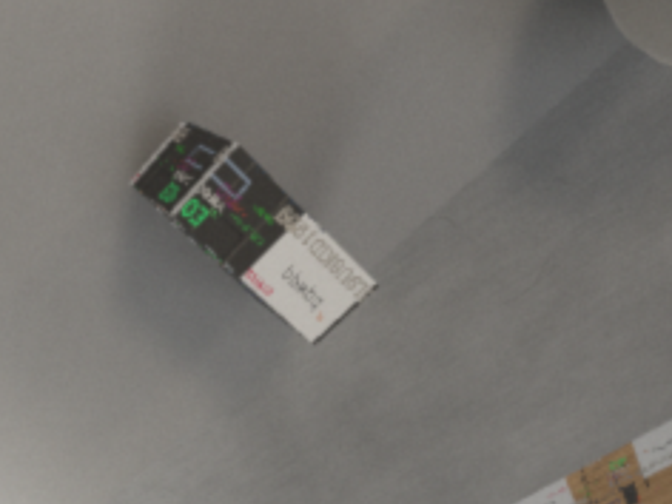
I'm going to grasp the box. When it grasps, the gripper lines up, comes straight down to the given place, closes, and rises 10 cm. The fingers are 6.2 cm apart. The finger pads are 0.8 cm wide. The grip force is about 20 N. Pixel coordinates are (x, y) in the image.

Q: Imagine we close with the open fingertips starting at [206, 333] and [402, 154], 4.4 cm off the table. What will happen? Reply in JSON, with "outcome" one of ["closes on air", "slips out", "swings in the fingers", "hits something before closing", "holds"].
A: {"outcome": "closes on air"}
